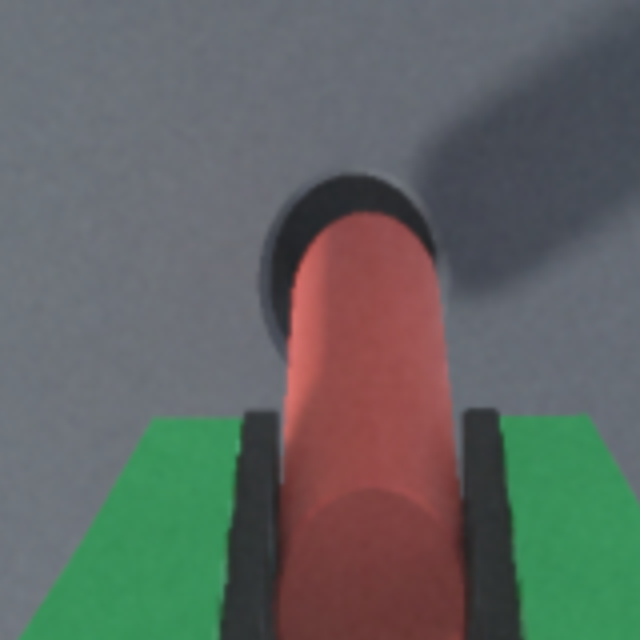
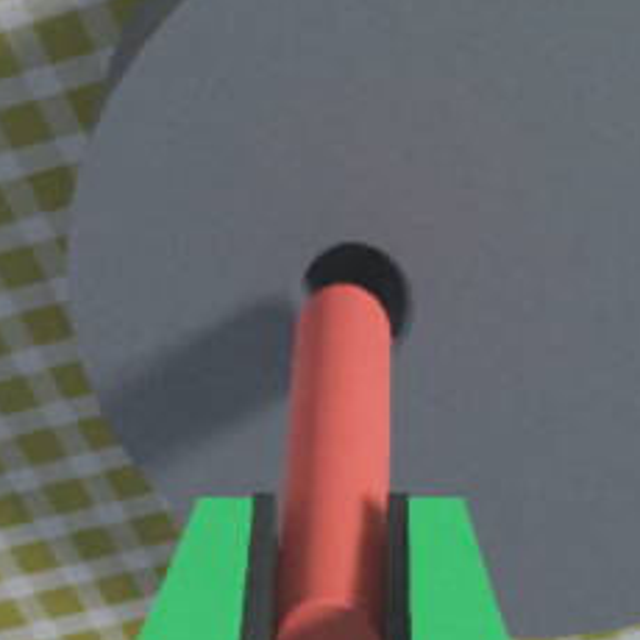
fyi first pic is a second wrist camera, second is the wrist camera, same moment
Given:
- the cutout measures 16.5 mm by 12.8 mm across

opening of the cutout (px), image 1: (354, 282)
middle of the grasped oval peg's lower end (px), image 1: (367, 307)
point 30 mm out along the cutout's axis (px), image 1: (354, 427)
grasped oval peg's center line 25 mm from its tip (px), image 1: (369, 431)
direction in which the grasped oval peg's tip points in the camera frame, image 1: [-0.05, -0.17, 0.98]
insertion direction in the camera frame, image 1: [-0.05, -0.18, 0.98]
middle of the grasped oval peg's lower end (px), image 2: (343, 335)
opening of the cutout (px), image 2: (352, 307)
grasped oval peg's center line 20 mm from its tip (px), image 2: (338, 445)
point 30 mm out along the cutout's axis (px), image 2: (345, 471)
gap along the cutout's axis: 5.8 mm
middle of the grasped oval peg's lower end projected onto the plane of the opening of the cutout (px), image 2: (344, 307)
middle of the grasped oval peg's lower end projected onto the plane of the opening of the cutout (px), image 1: (366, 283)

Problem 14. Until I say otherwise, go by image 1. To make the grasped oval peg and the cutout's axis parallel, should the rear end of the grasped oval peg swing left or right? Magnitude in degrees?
0°

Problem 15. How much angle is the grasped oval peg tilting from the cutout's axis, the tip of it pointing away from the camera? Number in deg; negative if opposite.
0
